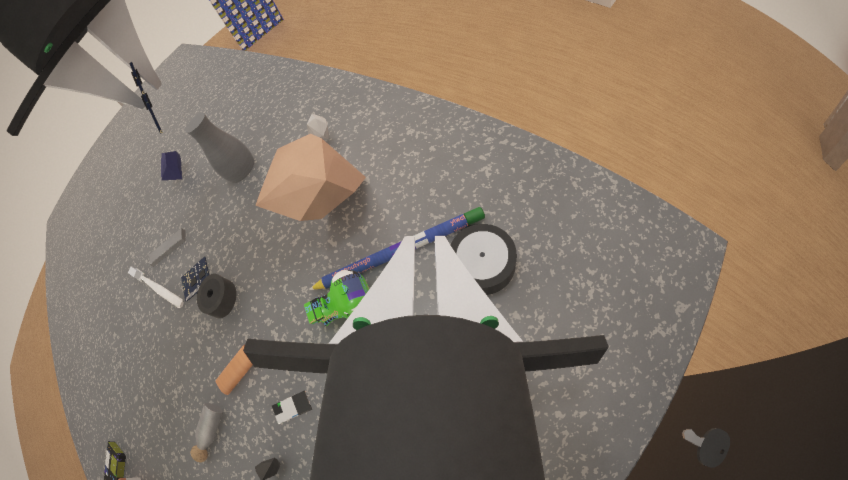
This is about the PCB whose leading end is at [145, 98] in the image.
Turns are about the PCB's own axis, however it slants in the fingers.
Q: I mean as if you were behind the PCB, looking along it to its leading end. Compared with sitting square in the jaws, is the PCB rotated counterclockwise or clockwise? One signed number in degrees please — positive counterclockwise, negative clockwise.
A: 24

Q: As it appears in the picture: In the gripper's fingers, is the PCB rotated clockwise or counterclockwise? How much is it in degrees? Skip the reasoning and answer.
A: clockwise, 24°
